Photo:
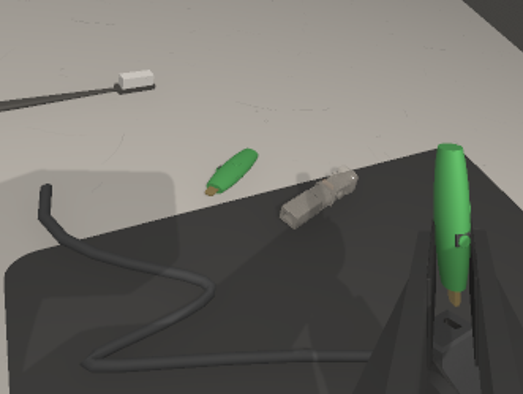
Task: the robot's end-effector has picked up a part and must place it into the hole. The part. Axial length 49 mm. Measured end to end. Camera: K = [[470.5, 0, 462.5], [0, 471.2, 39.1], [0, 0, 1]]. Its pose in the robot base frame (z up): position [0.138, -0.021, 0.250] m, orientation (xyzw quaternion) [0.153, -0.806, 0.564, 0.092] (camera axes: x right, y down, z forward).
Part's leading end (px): (453, 303)
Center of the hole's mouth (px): (451, 323)
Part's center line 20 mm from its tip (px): (452, 239)
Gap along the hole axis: 7.1 mm
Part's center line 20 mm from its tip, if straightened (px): (452, 239)
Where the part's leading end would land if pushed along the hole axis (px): (454, 325)

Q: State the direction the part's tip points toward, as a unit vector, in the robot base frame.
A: [-0.37, 0.32, -0.87]

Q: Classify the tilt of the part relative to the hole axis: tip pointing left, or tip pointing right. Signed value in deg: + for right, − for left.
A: 0

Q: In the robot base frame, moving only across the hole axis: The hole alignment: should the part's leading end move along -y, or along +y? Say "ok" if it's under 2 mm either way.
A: ok

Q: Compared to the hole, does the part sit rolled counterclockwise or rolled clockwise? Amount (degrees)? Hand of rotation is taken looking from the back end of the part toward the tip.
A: Can't tell exactly from this view: somewhere between 41° clockwise and 10° clockwise. A closer look or another angle would help.

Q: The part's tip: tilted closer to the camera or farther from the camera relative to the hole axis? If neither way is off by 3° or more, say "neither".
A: neither

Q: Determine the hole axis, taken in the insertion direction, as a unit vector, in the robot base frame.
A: [-0.37, 0.32, -0.87]

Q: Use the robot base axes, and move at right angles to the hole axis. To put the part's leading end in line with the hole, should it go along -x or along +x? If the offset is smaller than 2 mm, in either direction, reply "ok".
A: ok
